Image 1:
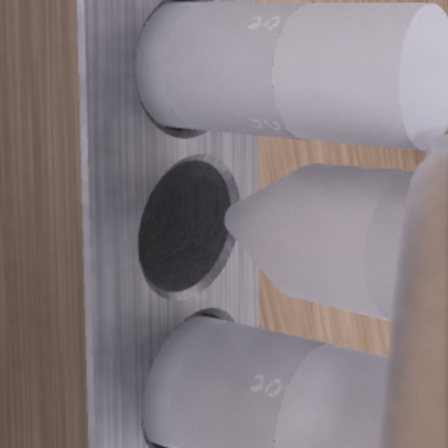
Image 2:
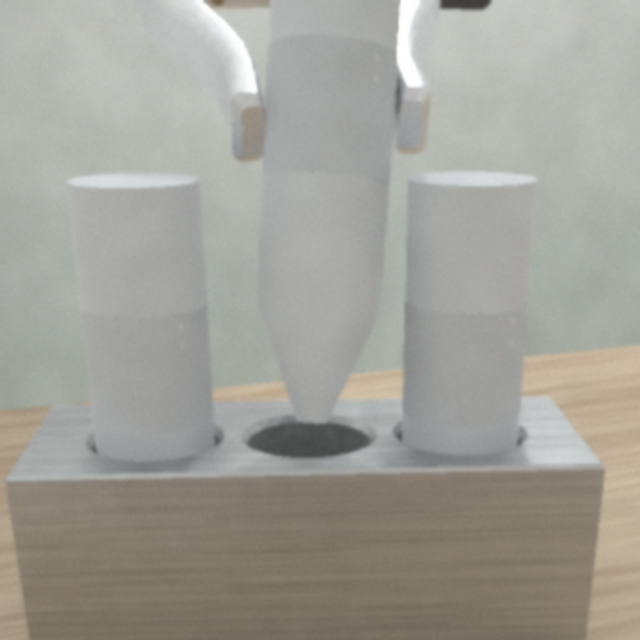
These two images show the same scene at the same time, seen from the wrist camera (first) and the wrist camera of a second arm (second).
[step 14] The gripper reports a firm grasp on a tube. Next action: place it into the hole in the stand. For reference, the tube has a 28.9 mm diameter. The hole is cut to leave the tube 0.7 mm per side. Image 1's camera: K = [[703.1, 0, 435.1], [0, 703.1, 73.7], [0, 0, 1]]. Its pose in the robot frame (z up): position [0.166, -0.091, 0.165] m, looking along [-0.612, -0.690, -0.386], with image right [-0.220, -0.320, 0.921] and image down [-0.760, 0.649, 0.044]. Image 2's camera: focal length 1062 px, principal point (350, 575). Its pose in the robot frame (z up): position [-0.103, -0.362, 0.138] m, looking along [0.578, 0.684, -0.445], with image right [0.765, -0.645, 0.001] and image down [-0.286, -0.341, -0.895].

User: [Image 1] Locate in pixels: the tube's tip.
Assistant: (236, 218)
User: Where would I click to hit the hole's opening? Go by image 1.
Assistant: (193, 226)
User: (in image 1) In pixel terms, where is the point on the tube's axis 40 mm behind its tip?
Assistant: (360, 237)
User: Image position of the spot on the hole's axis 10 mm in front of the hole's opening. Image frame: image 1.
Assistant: (228, 231)
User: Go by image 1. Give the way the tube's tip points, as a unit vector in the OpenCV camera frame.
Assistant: [-0.81, 0.02, 0.59]
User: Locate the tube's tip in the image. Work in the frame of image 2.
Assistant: (312, 421)
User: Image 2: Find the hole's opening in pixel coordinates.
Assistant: (309, 434)
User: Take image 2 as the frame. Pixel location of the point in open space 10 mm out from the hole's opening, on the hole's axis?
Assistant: (308, 395)
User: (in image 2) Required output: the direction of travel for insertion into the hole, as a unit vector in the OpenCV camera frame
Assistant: [0.00, 0.90, 0.45]
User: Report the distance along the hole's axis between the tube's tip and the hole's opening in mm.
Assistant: 6.0 mm
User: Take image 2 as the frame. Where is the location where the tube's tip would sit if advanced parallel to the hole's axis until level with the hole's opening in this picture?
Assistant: (312, 445)
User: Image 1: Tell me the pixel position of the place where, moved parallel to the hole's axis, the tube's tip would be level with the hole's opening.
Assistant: (216, 215)
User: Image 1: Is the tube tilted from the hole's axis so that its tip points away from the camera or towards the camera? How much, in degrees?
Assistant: Away, 14 degrees
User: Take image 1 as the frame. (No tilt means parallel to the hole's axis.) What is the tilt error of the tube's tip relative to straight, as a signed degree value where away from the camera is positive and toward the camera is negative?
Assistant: +14°
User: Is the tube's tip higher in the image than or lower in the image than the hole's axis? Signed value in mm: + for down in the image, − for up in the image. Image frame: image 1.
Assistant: -3.4
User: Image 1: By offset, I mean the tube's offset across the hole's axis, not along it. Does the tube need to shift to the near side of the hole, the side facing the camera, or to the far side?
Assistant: near
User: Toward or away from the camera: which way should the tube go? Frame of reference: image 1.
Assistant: Toward the camera
